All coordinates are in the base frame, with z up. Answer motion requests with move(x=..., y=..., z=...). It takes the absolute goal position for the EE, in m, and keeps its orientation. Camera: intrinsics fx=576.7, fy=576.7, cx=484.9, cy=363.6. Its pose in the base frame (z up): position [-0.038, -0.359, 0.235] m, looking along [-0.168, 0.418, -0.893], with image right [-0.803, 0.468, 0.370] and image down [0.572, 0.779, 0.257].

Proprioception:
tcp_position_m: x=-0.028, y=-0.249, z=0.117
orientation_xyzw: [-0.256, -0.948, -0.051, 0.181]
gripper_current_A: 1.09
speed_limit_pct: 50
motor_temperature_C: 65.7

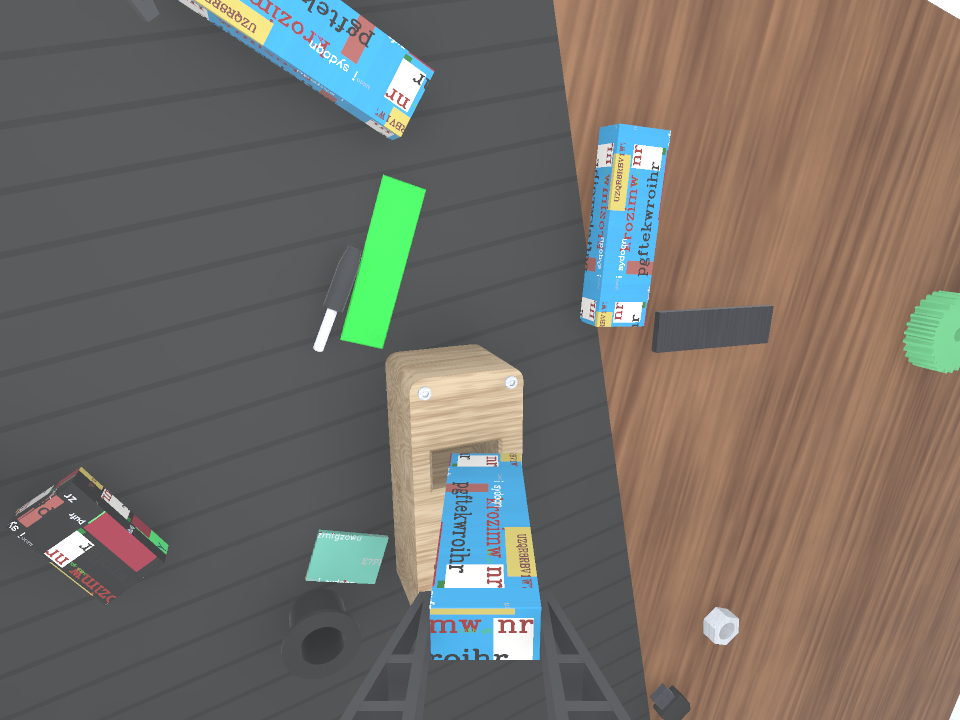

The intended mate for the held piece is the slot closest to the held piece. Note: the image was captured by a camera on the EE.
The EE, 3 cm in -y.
move(x=-0.028, y=-0.279, z=0.117)

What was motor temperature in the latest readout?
65.7 C
